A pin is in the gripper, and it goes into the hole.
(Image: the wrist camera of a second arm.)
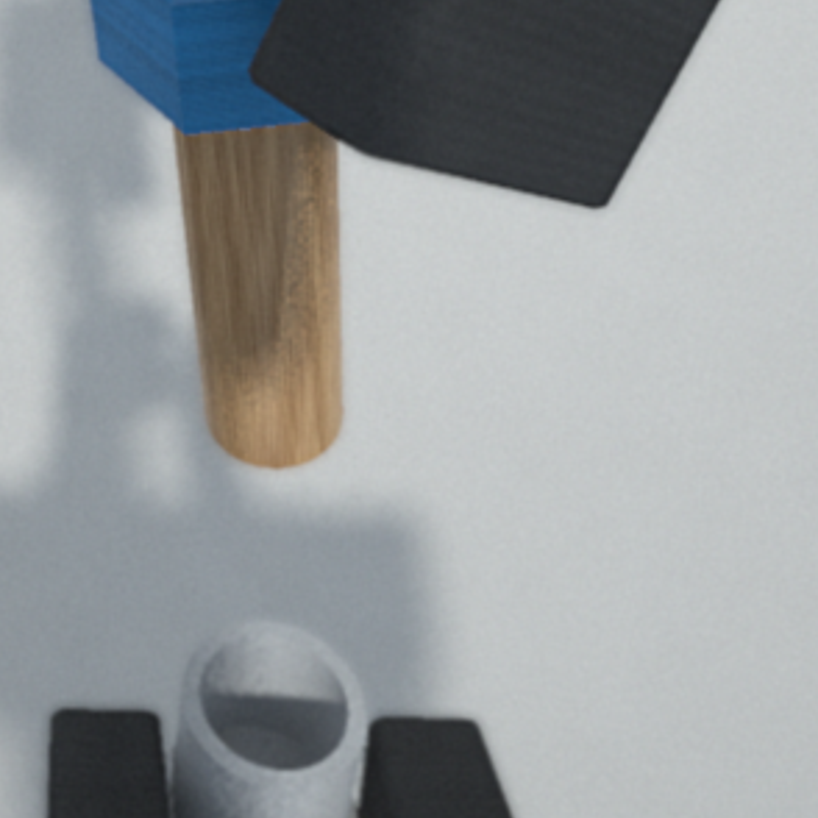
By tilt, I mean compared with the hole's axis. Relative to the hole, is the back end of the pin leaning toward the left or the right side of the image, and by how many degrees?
Toward the left side, 7.4 degrees
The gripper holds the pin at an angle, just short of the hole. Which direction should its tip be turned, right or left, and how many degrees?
Left, 7.4 degrees
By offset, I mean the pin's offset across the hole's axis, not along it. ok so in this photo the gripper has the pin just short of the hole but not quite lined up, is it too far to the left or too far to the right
too far to the left
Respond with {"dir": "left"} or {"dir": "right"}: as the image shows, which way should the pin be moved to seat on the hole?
{"dir": "right"}
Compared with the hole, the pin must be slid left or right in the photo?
Right
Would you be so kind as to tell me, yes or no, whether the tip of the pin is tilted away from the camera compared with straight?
Yes
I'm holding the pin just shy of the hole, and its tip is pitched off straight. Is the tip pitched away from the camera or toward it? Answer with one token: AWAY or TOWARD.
AWAY
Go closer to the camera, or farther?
Closer.
